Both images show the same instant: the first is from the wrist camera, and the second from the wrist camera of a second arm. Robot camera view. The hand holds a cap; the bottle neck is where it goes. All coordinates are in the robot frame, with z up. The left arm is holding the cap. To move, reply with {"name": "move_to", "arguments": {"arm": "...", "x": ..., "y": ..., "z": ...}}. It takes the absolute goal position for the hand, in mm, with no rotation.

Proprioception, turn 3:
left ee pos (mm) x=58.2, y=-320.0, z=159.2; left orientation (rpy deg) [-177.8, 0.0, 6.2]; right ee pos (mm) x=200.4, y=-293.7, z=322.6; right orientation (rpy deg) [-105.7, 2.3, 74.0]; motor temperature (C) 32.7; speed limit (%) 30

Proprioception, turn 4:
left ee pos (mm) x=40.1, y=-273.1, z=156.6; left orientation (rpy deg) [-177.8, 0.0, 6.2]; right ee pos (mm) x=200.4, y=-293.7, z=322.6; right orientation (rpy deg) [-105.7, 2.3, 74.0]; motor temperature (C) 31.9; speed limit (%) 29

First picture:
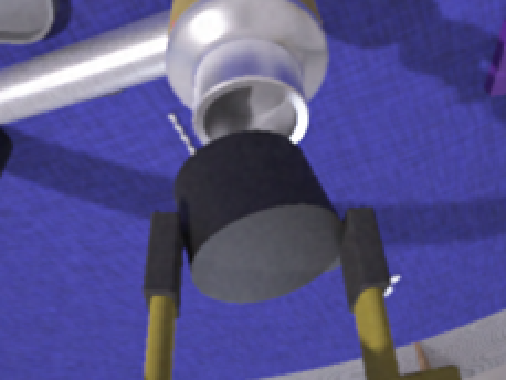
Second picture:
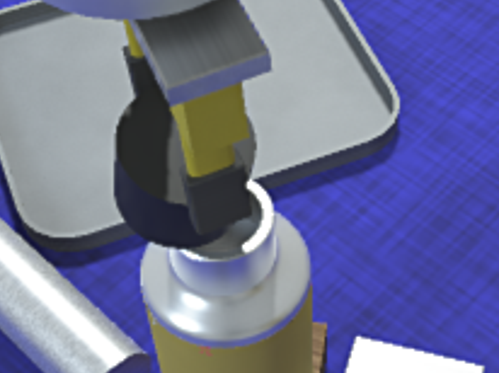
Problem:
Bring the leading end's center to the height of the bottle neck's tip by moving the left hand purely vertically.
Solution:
{"name": "move_to", "arguments": {"arm": "left", "x": 40.1, "y": -273.1, "z": 143.2}}

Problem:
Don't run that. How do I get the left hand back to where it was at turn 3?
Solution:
{"name": "move_to", "arguments": {"arm": "left", "x": 58.2, "y": -320.0, "z": 159.2}}
